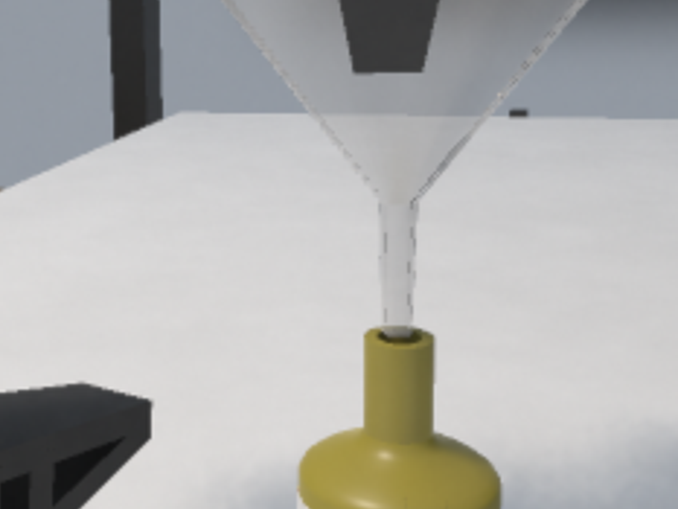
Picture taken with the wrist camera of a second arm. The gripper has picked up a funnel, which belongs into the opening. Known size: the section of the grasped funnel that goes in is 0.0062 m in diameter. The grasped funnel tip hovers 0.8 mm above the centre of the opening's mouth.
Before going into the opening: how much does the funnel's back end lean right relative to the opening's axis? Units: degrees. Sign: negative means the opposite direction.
0
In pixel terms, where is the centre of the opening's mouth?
[399, 336]
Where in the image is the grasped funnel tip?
[396, 331]
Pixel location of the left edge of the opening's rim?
[376, 335]
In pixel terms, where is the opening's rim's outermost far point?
[399, 329]
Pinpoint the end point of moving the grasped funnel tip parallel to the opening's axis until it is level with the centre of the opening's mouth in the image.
[396, 336]
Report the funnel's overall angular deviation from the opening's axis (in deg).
0
